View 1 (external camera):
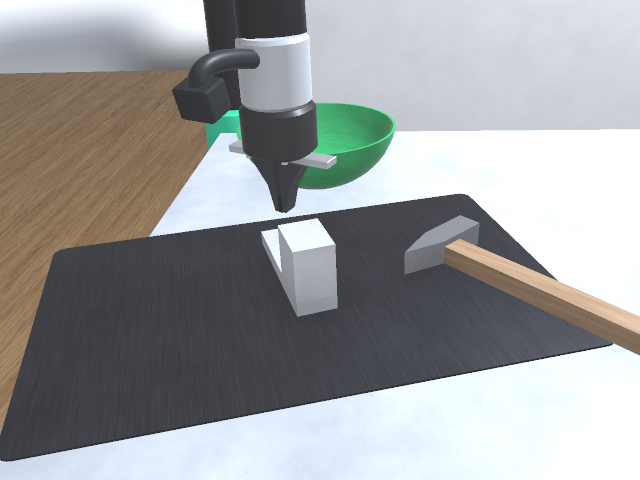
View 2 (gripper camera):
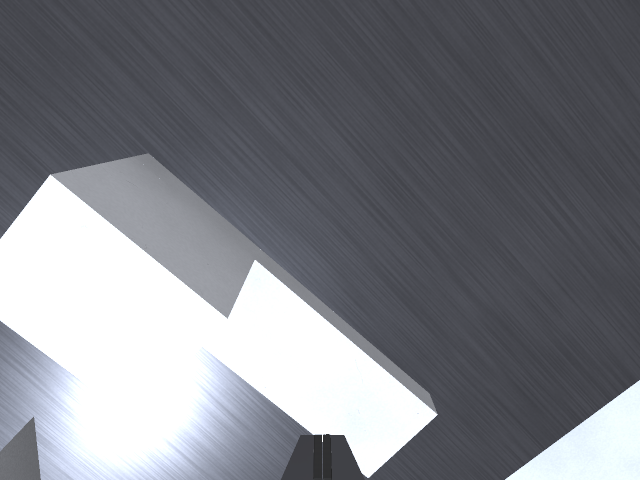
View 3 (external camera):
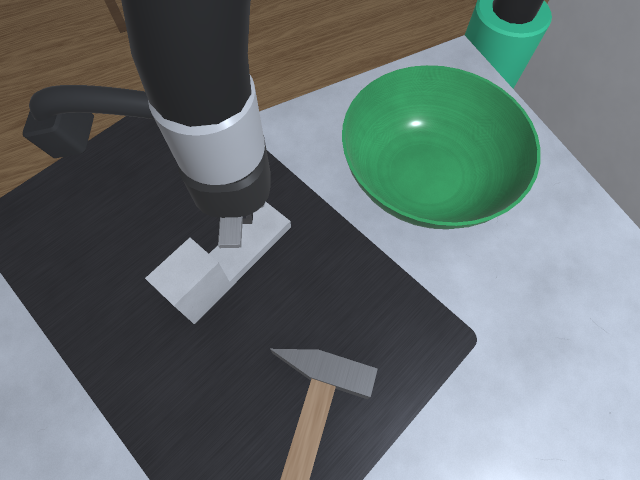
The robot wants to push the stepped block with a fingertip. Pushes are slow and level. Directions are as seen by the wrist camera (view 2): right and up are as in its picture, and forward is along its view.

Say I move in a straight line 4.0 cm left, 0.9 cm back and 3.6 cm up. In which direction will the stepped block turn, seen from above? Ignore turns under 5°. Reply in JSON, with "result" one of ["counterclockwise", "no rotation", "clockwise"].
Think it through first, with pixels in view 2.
The push goes from [322, 458] to [149, 319].
In view 2, it goes mostly left.
The center of mass is at [197, 297]. Projected to the push's height, it's at [170, 337].
The push's line passes through the center of mass.
Pushing left, through the center of mass, slides it with almost no turn.
Answer: {"result": "no rotation"}

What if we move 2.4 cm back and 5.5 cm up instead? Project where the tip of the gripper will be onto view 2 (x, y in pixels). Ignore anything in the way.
[323, 235]

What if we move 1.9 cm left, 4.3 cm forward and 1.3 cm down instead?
[265, 439]
